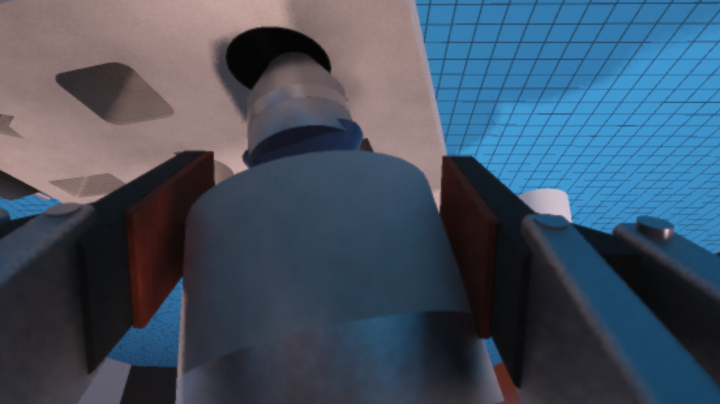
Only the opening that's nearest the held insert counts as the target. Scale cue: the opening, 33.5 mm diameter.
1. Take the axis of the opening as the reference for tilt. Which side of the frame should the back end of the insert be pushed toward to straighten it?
Left

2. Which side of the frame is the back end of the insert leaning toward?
Right

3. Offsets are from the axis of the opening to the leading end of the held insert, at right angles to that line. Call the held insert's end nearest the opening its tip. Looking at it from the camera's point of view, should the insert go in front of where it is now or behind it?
behind

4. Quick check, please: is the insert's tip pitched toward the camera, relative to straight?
No

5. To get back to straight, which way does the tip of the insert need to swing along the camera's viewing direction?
Toward the camera
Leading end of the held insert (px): (292, 69)
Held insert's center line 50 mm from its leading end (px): (313, 217)
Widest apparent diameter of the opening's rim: 106 px
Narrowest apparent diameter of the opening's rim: 70 px
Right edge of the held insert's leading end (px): (315, 70)
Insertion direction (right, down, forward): [0.03, -0.78, 0.62]
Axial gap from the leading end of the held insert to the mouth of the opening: 0.18 cm
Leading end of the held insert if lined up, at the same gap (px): (278, 70)
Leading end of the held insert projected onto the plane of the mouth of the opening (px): (292, 65)
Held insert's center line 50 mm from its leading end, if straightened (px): (268, 221)
